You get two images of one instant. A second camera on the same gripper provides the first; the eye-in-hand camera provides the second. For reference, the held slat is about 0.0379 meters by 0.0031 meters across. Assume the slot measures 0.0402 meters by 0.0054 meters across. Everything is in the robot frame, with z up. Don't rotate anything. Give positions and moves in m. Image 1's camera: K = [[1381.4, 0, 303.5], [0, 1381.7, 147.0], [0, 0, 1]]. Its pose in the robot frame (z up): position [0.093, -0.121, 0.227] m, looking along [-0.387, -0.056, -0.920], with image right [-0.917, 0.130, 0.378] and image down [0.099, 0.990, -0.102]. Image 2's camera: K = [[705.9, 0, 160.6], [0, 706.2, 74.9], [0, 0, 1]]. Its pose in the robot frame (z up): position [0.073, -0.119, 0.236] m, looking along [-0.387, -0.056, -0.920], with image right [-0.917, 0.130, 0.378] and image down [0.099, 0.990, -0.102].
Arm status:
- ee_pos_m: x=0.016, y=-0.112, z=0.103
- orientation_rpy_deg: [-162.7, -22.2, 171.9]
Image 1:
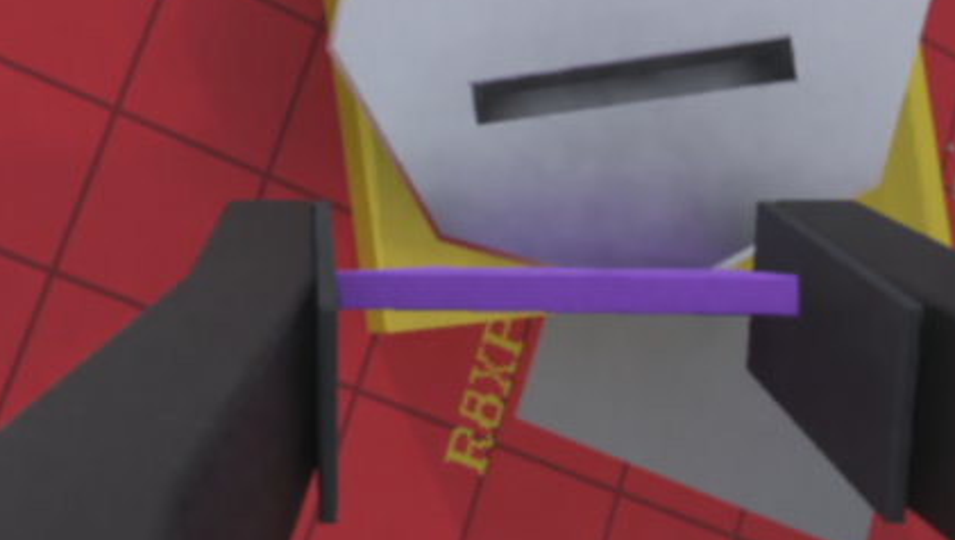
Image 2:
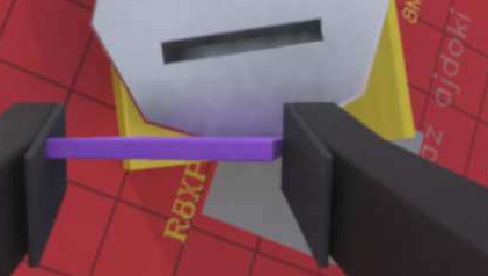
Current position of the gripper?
x=0.016, y=-0.112, z=0.103

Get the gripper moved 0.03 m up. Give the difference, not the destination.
x=0.000, y=0.000, z=0.030

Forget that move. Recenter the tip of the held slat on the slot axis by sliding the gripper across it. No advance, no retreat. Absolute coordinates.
x=0.008, y=-0.136, z=0.109
